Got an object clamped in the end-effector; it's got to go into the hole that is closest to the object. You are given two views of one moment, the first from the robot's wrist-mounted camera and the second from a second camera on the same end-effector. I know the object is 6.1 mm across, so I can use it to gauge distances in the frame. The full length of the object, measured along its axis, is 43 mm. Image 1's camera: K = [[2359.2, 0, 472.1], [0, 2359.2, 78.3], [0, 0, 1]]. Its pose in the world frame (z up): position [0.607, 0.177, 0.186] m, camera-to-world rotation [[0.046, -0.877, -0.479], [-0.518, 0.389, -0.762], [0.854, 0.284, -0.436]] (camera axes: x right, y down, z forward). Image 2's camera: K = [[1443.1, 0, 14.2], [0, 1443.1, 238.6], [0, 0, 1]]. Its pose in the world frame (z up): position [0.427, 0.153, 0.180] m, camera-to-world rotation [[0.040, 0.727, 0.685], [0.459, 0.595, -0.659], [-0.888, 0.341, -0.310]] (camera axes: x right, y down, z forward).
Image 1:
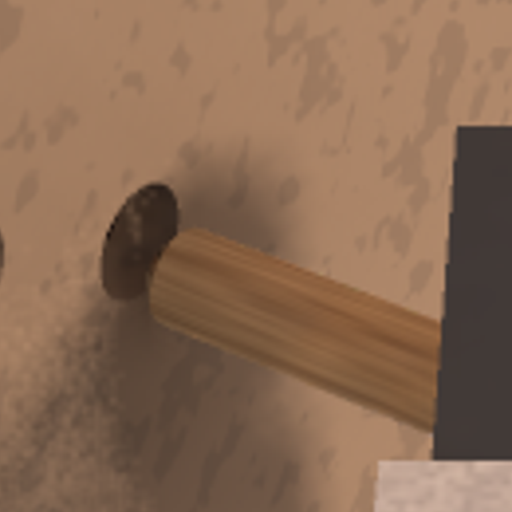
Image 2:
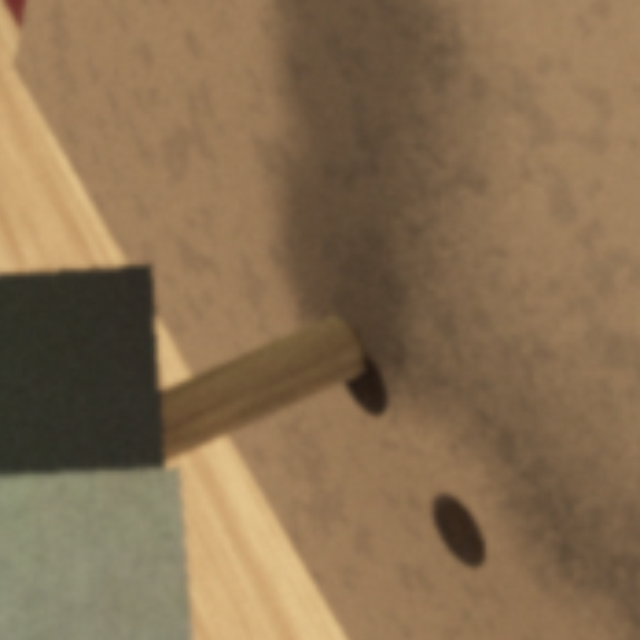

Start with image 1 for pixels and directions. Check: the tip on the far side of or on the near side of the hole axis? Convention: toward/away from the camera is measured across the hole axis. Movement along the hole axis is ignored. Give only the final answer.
Far side

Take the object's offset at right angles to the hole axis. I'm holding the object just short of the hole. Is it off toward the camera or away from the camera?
It's off away from the camera.

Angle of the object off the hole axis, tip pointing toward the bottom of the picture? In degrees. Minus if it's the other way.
0
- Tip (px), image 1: (168, 271)
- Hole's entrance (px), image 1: (140, 242)
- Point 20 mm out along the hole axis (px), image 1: (430, 357)
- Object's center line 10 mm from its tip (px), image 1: (306, 326)
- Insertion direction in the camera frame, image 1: [-0.85, -0.28, 0.44]
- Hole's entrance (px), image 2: (363, 381)
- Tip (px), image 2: (350, 342)
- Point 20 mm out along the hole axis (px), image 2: (185, 462)
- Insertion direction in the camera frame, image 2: [0.89, -0.34, 0.31]
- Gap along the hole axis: 0.2 mm
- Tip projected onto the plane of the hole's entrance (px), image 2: (352, 342)
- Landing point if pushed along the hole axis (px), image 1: (166, 270)

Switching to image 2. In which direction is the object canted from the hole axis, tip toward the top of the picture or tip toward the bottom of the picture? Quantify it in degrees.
0°
